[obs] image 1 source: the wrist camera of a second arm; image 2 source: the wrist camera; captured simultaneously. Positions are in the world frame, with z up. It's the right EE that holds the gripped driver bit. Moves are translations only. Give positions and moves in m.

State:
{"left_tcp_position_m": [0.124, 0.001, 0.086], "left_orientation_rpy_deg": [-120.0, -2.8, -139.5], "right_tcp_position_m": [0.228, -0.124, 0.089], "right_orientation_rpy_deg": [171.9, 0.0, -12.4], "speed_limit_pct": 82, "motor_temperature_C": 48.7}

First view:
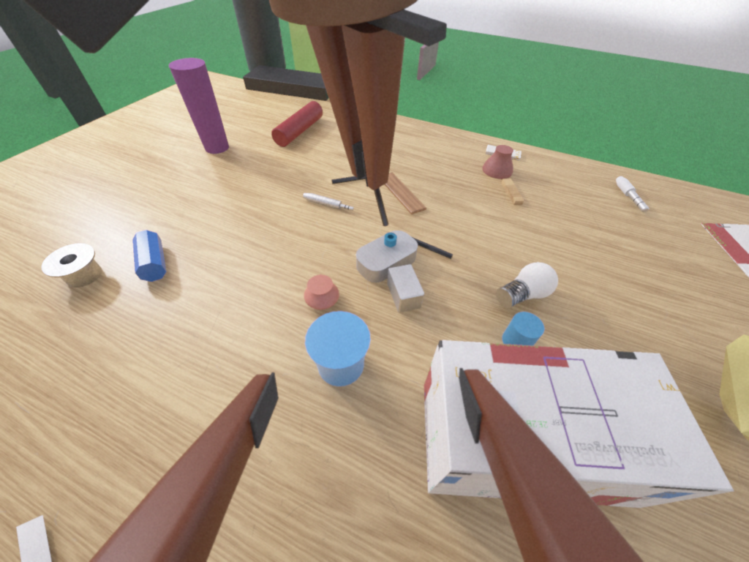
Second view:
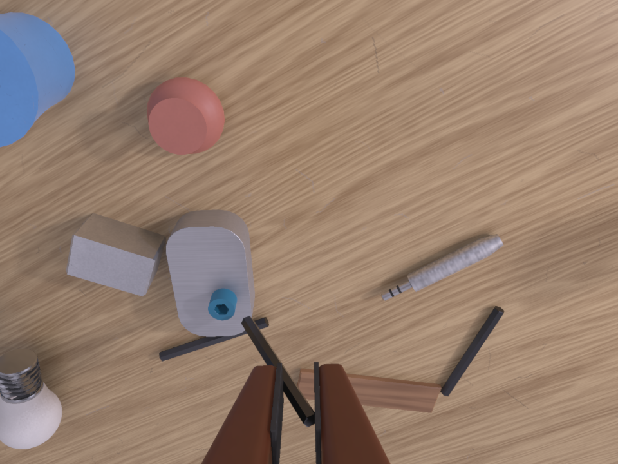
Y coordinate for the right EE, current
-0.124 m
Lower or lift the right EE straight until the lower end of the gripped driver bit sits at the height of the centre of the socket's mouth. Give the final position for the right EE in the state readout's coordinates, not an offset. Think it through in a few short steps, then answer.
Now at [0.228, -0.124, 0.089]
Move by [0.000, 0.000, -0.003]
x: 0.228 + 0.000 = 0.228
y: -0.124 + 0.000 = -0.124
z: 0.089 - 0.003 = 0.086
Answer: [0.228, -0.124, 0.086]
